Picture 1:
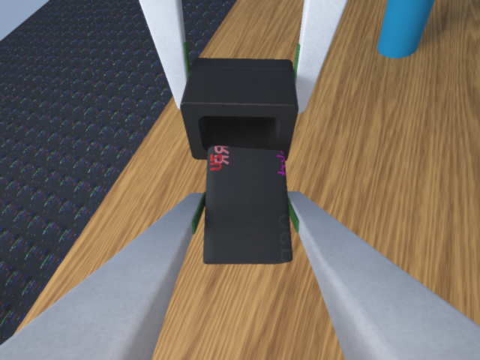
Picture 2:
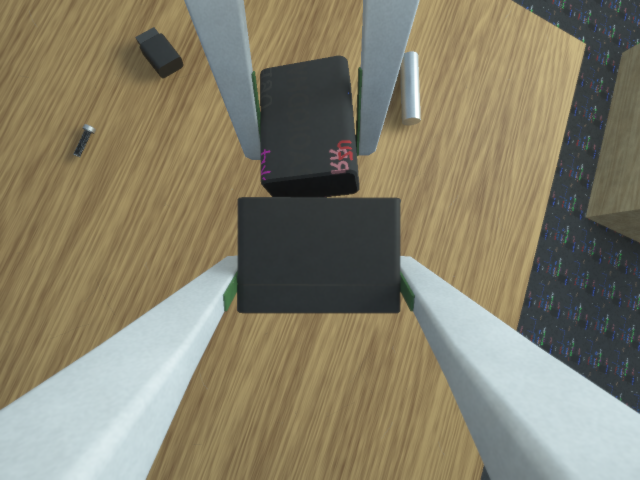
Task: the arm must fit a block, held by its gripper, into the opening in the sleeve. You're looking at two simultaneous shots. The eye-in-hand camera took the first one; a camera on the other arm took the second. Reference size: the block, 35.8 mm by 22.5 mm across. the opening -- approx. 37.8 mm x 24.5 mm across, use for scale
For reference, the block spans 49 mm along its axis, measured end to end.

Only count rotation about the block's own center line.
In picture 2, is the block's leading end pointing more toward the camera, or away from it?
toward
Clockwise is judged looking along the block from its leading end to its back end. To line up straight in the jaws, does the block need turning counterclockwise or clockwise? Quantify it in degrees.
11° clockwise
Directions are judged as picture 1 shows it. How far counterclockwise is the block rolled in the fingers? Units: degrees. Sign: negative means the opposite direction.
-11
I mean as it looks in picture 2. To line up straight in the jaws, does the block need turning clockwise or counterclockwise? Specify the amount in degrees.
11° clockwise
